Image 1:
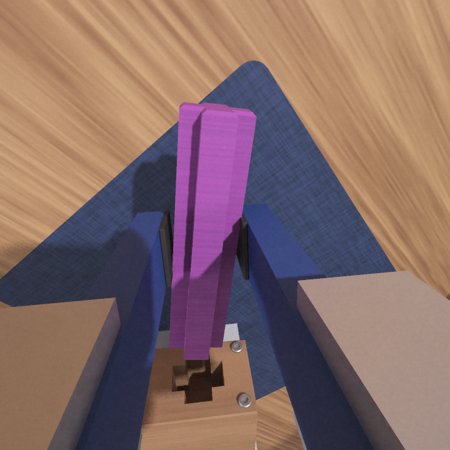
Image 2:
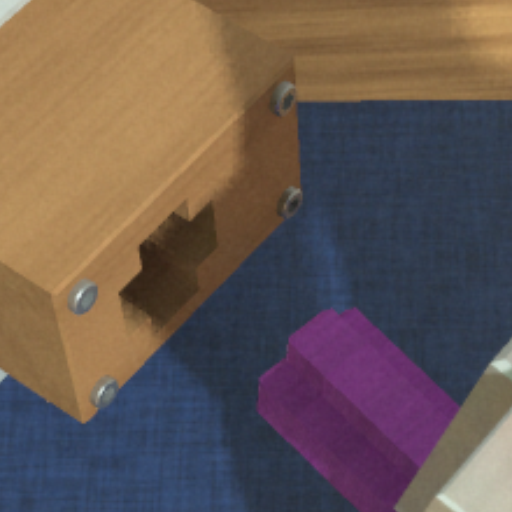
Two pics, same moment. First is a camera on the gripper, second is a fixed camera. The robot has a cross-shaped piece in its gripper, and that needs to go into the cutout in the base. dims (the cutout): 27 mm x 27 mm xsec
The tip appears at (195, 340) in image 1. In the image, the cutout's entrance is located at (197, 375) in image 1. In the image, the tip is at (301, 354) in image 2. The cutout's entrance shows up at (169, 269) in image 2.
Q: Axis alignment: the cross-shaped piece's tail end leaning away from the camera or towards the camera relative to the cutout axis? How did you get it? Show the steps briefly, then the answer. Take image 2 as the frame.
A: If it were straight, the cross-shaped piece would be seen about 68° from end-on
It's seen about 71° from end-on
Its tail end leans 71 - 68 = 3° away from the camera, so its tip points towards the camera
So: away
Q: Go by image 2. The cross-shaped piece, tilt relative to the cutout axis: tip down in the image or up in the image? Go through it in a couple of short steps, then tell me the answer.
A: Tip at (301, 354)
20 mm back along its center line: (377, 428)
If it were straight, that would be at (389, 409)
The difference has a component of 22.4 px down in the image
At about 5.61 px/mm, that's 22.4 / 5.61 = 4.0 mm
Its tail end leans asin(4.0 / 20) = 12° that way, so its tip points up in the image
So: up
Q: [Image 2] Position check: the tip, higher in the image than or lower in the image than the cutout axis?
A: lower
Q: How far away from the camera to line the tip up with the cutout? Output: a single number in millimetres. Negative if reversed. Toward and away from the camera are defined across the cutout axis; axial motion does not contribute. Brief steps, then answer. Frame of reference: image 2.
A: Image 2: tip at (301, 354), cutout at (169, 269)
Image 1: tip at (195, 340), cutout at (197, 375)
Let g be the gap along the axis, d the offset away from image 2's camera, and s the offset downward in image 2
s ≈ 0.7 mm
In image 2 it looks 28.1 mm out along the axis: 0.89 g + 0.46 d = 28.1
In image 1 it looks 14.7 mm out along the axis: 0.49 g + 0.81 d + 0.34 s = 14.7
Solving: g = 32.5 mm, d = -1.8 mm
So: 1.8
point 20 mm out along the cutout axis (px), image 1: (194, 353)
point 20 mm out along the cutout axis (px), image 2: (253, 320)
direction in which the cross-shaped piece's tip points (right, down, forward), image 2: [-0.69, -0.69, 0.21]
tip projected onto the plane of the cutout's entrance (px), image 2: (164, 270)
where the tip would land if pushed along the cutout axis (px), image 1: (200, 377)
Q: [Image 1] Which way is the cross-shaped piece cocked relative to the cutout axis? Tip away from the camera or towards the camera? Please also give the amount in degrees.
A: 7° towards
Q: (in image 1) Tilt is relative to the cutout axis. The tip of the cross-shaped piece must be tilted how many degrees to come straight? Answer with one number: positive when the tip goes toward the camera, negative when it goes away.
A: -7°
